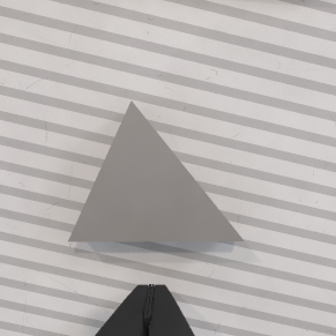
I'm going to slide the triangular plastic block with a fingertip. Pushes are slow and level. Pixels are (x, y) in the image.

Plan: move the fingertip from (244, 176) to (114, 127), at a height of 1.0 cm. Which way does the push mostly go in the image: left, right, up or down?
left

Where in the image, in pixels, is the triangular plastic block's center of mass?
(149, 193)

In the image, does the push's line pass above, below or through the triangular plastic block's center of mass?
Above it

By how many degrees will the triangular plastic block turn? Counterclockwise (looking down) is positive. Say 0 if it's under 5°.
24
